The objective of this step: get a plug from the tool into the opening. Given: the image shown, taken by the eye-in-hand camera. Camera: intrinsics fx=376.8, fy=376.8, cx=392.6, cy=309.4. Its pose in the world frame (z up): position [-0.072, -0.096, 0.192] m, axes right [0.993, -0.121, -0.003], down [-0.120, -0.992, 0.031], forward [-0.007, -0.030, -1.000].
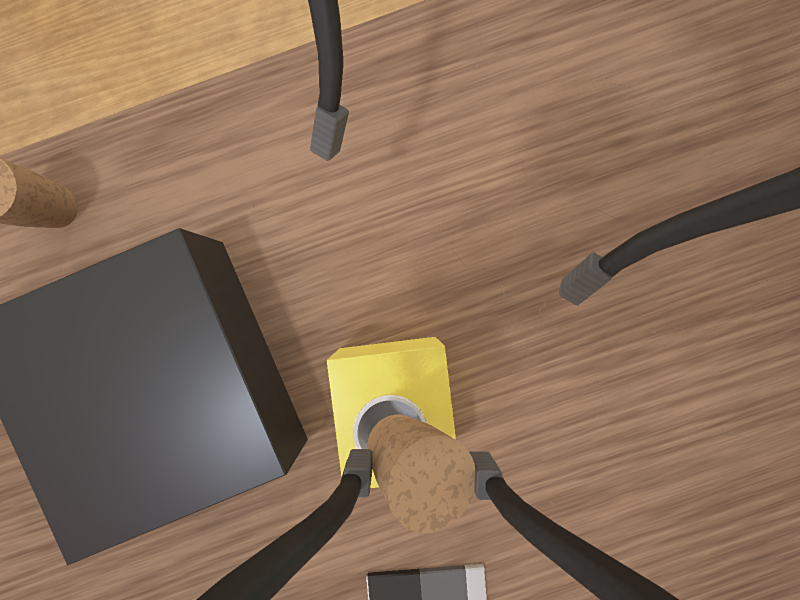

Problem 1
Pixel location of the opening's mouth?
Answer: (390,433)

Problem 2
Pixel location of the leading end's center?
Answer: (395,443)

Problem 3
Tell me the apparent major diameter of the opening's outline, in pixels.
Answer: 66

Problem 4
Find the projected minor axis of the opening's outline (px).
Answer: 65

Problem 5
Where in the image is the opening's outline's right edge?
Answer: (423,433)

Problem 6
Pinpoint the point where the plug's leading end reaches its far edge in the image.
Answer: (395,471)

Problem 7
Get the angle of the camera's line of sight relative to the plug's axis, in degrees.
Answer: 27

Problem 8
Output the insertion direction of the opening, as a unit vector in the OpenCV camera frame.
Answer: [0.00, -0.03, 1.00]

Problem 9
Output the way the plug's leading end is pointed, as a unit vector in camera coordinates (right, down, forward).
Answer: [-0.32, -0.01, 0.95]

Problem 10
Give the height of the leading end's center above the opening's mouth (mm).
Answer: 13.6

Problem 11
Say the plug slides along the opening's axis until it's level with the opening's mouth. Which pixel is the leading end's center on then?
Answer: (395,430)

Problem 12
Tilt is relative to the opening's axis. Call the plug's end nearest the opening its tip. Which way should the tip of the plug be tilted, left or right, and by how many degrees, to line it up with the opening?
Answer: Right, 19 degrees

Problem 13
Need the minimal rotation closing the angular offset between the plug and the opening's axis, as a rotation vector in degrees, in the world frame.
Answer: [-1, -19, 0]

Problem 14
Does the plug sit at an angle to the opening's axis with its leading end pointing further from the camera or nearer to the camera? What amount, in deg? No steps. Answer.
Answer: 1 deg further

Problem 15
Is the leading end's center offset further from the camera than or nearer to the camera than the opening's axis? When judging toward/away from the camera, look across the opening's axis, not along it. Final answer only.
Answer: Nearer

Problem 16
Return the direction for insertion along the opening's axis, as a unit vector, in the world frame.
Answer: [0.00, 0.00, -1.00]

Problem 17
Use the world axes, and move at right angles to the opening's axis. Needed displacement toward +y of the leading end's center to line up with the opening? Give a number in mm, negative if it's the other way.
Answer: -0.9

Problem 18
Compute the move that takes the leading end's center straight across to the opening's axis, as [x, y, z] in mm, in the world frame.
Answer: [-1.9, -0.9, 0.0]

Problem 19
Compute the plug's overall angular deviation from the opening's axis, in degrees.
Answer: 19
